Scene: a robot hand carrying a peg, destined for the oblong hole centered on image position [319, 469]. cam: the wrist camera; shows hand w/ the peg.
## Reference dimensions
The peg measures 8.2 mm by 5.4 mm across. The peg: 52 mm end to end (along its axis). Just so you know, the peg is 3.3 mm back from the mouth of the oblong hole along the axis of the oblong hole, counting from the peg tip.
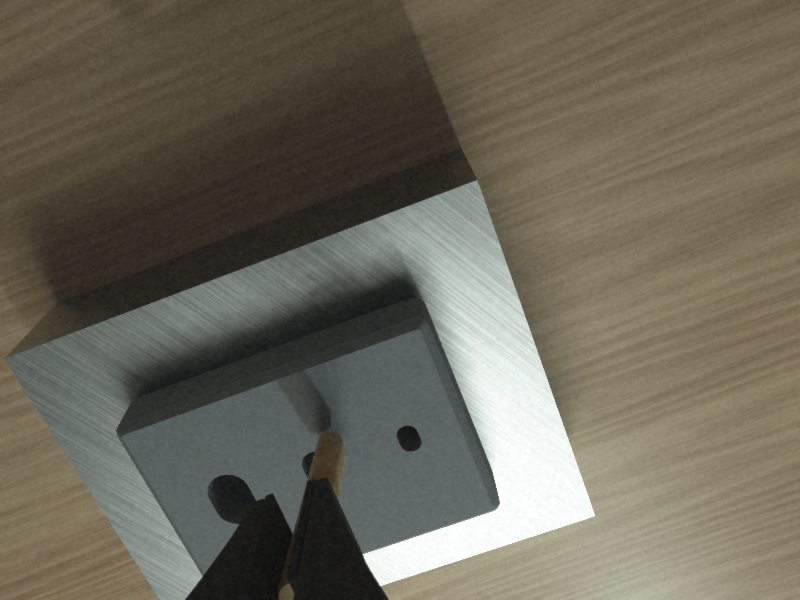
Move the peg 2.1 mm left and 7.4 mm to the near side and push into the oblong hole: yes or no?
No. That move goes the wrong way. Tilt the peg's rear end 4 degrees right and 7 degrees to the far side, pivoting on its tip. Turn it 14 degrees counterclockwise, as seen from its rear end. Move the peg 2.1 mm left and 7.4 mm to the far side. Then push it straight in.

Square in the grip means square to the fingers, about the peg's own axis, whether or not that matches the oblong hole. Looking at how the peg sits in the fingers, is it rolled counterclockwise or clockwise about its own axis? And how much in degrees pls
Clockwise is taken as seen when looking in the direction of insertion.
14 degrees clockwise
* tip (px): (331, 449)
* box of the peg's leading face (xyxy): [317, 430, 345, 467]
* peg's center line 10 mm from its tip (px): (326, 471)
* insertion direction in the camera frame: [-0.03, -0.38, 0.92]
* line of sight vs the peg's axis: 26 degrees
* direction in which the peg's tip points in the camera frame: [0.01, -0.26, 0.97]
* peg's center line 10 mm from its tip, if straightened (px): (329, 477)
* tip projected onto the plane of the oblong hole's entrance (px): (332, 440)
